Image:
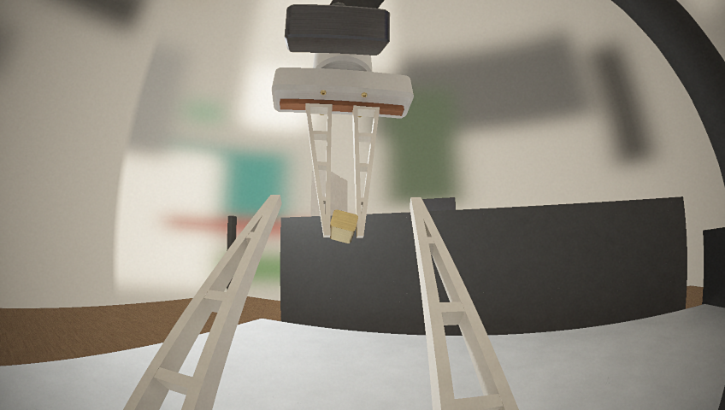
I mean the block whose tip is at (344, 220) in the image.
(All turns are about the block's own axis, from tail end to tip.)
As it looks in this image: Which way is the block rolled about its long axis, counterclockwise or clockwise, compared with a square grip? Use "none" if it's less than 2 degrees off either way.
clockwise
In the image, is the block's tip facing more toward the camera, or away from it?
toward
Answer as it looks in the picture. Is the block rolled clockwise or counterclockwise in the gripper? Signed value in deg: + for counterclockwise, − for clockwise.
-15
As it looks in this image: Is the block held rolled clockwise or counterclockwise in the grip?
clockwise
